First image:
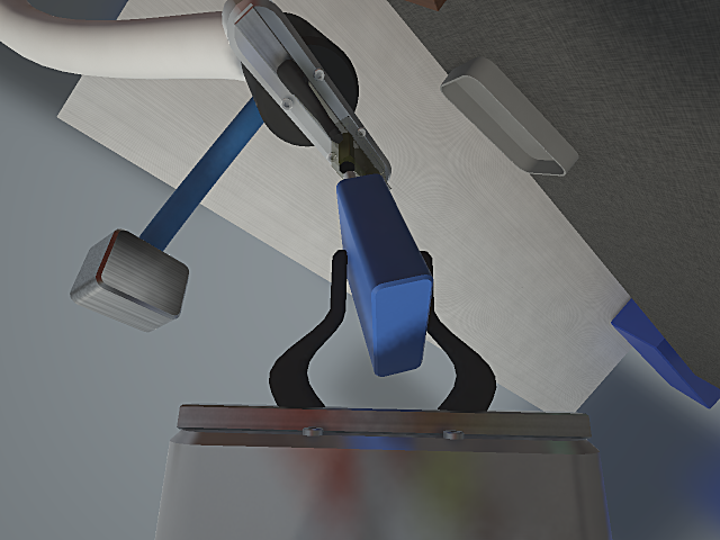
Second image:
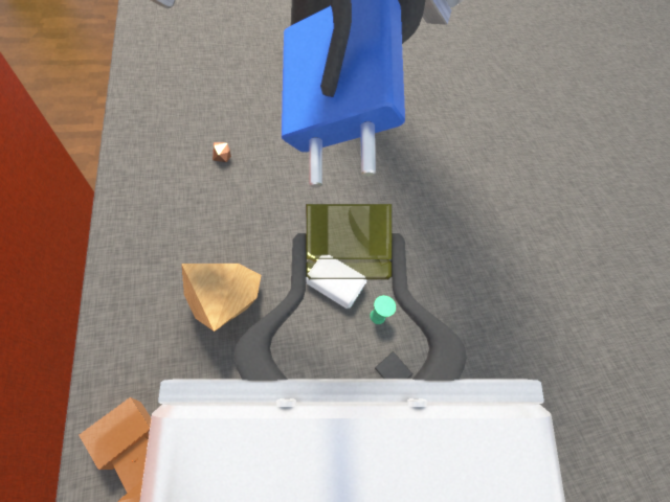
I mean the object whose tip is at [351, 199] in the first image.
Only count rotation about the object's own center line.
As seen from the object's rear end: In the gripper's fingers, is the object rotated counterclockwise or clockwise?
counterclockwise

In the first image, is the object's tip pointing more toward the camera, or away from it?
away

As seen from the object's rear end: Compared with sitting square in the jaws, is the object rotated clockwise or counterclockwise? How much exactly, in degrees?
2.7° counterclockwise

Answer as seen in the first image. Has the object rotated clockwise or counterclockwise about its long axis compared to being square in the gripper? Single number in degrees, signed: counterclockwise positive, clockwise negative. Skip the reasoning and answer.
+2.7
